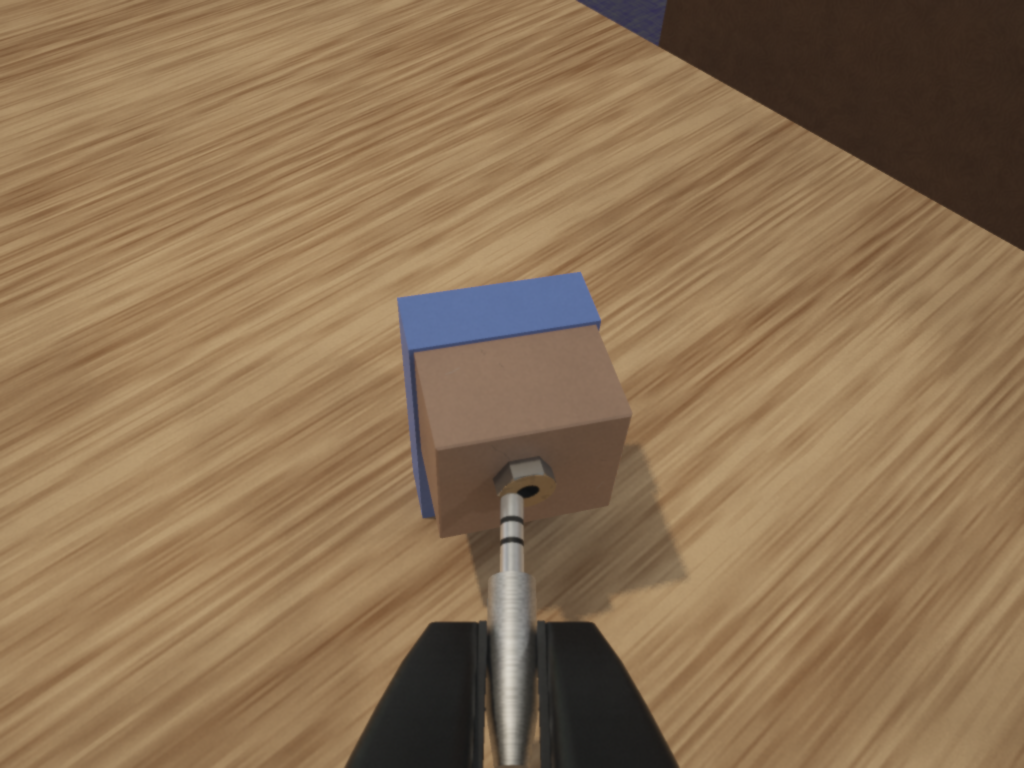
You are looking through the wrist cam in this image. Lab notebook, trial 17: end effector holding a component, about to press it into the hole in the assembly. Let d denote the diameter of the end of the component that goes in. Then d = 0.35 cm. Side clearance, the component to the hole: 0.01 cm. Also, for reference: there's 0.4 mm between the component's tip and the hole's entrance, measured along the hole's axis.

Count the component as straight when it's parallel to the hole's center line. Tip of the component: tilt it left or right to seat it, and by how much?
Left by 14°

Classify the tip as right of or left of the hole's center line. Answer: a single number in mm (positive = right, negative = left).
-2.6

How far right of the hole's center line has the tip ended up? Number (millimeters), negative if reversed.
-2.6

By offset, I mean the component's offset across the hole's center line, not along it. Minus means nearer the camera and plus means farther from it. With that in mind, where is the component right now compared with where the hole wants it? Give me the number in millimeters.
-0.7 mm

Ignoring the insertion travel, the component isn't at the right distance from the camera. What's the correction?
Move it farther from the camera.
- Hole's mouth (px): (527, 491)
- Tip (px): (512, 496)
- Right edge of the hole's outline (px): (539, 488)
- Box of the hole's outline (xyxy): [516, 484, 539, 498]
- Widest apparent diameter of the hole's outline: 24 px
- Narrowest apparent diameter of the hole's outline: 12 px
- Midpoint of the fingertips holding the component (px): (511, 629)
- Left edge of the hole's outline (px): (516, 495)
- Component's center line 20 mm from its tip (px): (512, 621)
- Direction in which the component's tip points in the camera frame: [0.00, -0.80, 0.60]
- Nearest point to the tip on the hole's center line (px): (528, 494)
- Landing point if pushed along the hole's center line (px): (511, 494)
